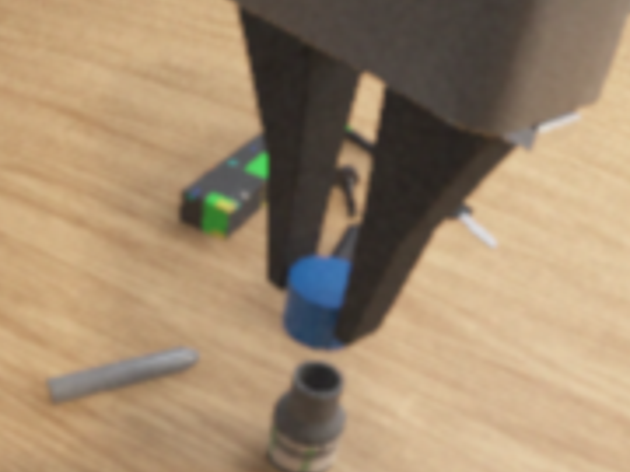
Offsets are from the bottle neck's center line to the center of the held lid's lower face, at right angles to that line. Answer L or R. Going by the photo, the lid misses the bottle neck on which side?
L
